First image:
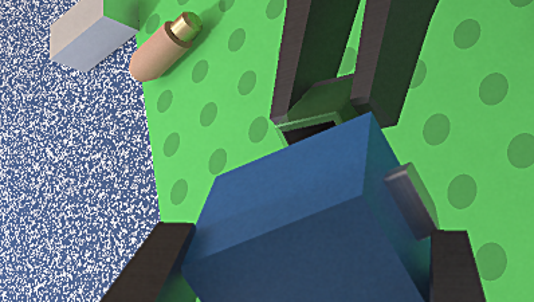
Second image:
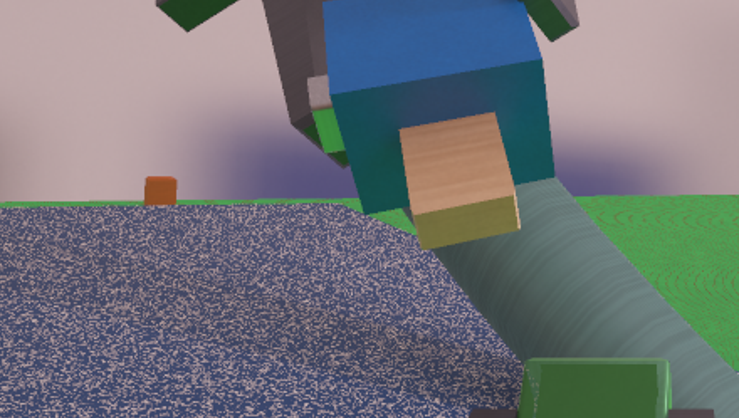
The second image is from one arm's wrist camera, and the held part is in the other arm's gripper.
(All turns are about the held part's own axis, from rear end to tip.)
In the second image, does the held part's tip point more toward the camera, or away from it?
Toward

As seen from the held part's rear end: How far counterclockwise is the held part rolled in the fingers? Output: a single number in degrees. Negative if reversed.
27

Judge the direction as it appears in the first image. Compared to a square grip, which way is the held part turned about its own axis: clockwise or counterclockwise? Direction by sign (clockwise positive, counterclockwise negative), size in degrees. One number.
-27

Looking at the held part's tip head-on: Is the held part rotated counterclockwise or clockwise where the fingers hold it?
Clockwise

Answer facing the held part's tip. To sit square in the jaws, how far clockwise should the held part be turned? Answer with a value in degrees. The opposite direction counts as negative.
-27
